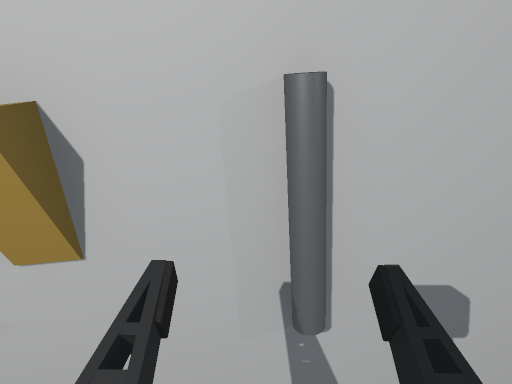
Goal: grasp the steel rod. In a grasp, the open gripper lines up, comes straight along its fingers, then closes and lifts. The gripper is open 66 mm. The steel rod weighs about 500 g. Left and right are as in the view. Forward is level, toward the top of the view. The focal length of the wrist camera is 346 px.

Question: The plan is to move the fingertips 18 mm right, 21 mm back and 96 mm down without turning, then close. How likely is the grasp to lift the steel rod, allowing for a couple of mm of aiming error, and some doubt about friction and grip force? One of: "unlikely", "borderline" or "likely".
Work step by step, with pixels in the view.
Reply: Open fingertips: (239, 213) and (346, 215)
Their height above the table: 7 mm
Way in: clear.
The fingers overlap it by 20 mm from their tips.
Width at the pads: 22 mm
Once gripped, the pads press on it head-on.
Weight: about 500 g
Center of mass: (307, 214)
The pads can hold that.
Answer: likely

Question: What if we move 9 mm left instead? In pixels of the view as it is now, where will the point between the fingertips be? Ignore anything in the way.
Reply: (249, 272)

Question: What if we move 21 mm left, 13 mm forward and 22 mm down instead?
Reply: (217, 210)
